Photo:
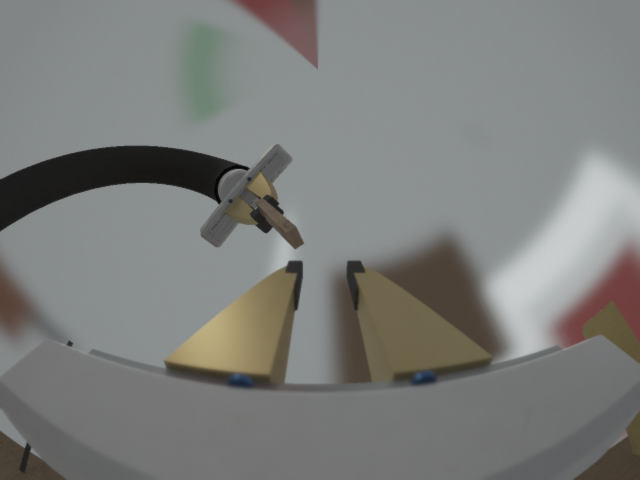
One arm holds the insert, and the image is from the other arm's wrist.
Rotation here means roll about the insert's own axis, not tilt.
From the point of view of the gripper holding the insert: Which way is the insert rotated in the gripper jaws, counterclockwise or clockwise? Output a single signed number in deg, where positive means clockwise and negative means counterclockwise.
-19

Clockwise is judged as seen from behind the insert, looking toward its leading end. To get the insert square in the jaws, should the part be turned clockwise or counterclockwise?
clockwise

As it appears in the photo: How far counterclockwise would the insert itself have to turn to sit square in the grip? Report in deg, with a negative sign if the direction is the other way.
19
